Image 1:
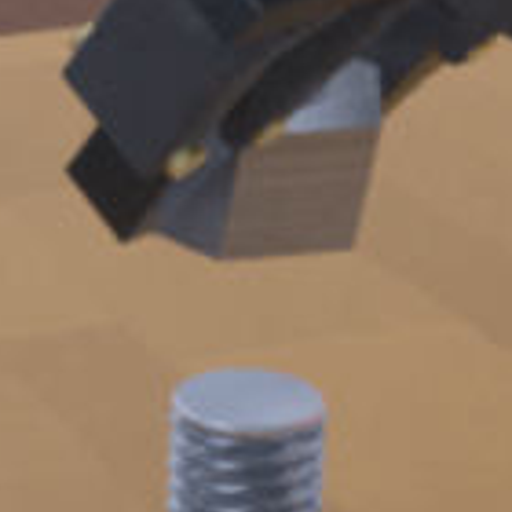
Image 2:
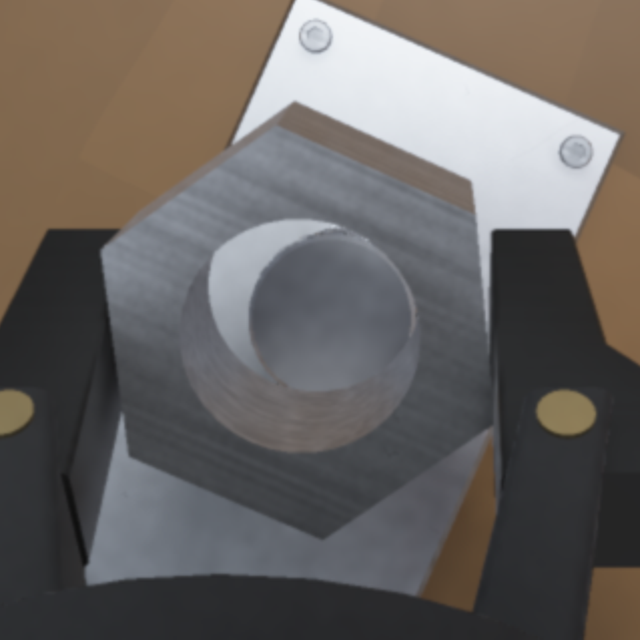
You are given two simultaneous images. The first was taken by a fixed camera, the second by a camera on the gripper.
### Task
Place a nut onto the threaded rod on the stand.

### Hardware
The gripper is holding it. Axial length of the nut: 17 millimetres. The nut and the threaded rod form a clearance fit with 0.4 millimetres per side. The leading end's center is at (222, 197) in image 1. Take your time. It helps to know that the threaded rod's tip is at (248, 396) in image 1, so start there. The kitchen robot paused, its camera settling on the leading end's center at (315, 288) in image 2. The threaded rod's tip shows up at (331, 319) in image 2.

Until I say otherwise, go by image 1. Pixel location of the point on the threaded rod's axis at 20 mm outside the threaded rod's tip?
(254, 251)
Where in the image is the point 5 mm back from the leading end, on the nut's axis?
(229, 162)
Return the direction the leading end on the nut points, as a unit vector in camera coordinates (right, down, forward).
[-0.08, 0.88, 0.46]
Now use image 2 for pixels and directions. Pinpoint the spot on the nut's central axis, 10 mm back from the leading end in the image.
(306, 316)
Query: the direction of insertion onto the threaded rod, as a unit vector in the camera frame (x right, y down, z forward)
[0.00, 0.01, 1.00]
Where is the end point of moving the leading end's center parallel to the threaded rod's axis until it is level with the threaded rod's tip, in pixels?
(333, 272)
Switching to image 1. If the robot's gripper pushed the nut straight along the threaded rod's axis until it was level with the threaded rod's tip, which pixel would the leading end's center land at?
(216, 385)
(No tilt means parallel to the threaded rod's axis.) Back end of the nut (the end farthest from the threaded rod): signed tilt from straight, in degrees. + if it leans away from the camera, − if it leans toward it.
-6.0°
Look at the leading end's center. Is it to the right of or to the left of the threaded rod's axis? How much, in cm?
Left, 0.42 cm
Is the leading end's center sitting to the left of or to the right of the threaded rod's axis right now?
Left
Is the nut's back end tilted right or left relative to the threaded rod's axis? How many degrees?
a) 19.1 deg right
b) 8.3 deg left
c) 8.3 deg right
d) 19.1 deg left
c
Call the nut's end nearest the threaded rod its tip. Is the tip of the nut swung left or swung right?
It's swung left.
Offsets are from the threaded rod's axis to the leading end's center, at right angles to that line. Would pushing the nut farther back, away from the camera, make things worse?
Yes
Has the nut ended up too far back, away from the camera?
Yes
